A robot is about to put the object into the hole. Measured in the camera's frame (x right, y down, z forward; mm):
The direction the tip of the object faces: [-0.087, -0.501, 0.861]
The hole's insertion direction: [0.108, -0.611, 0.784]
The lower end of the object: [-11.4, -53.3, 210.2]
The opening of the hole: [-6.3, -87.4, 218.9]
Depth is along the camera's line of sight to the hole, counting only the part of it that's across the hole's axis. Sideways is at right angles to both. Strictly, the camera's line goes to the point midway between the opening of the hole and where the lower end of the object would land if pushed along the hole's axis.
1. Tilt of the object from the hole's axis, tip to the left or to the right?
Left
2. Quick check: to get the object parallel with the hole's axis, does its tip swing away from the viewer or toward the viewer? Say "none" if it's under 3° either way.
Toward
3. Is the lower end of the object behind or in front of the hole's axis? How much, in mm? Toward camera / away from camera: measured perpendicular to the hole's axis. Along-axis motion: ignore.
Behind, 20.7 mm
